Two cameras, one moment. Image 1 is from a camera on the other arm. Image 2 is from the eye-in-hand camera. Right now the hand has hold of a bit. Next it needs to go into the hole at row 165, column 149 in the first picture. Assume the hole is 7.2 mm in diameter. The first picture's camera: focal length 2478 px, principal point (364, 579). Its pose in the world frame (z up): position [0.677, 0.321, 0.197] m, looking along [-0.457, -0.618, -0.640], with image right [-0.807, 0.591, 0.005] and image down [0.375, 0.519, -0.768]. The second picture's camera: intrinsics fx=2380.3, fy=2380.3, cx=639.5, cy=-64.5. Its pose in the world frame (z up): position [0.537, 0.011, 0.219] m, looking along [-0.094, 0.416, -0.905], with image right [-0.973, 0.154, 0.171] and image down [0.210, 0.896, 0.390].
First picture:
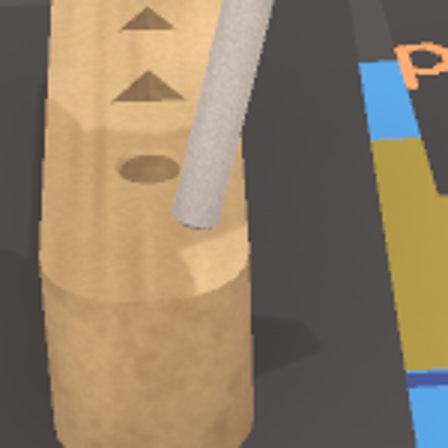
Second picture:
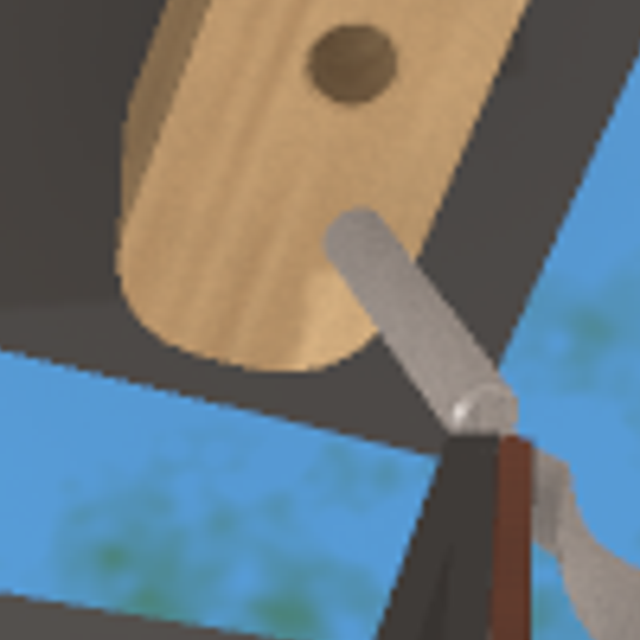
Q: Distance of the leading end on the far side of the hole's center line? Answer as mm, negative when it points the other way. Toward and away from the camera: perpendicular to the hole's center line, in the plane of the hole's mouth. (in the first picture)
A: -14.1
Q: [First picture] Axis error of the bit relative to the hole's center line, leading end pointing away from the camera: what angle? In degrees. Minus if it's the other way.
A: -5.9
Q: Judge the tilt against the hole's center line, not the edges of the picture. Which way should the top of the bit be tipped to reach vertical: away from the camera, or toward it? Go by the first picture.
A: toward
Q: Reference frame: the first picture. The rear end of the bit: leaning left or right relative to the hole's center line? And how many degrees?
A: Right, 14.9 deg
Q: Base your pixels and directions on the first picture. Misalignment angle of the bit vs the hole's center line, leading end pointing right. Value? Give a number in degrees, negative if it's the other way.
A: -14.9
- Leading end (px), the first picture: (194, 220)
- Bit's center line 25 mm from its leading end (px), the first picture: (243, 18)
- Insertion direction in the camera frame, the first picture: [-0.01, 0.77, 0.64]
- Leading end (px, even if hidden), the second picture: (352, 234)
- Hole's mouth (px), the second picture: (353, 68)
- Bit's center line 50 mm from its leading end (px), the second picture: (610, 590)
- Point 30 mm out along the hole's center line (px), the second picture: (381, 259)
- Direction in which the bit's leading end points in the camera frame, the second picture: [-0.44, -0.36, 0.82]
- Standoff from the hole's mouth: 0.7 mm
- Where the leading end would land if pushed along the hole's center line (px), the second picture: (352, 230)
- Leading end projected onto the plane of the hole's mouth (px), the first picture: (194, 226)
